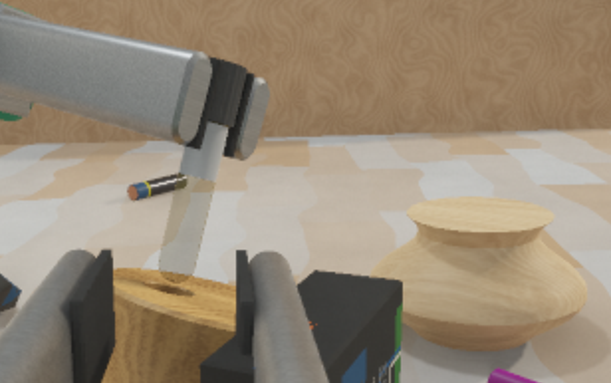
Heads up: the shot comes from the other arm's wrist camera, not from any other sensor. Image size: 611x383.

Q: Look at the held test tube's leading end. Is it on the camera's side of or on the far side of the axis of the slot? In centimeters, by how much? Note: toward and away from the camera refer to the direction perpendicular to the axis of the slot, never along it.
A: Hard to tell from this view: probably between 0.9 cm to the camera's side and 0.1 cm to the far side. I'd look again from closer, or from another side.
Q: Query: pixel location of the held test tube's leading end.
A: x=172, y=281
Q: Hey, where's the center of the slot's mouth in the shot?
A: x=168, y=288
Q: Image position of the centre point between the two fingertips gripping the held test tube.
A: x=227, y=111
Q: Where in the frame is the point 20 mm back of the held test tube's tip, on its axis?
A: x=193, y=192
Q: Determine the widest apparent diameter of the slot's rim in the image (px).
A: 50
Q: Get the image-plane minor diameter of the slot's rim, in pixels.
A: 9
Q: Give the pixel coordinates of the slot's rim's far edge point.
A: x=169, y=284
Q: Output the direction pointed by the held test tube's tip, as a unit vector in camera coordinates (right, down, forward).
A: [-0.24, 0.96, 0.15]
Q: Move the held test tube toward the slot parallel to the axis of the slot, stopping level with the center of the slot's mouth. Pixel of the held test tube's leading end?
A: x=170, y=289
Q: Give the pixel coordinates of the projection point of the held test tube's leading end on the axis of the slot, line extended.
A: x=170, y=281
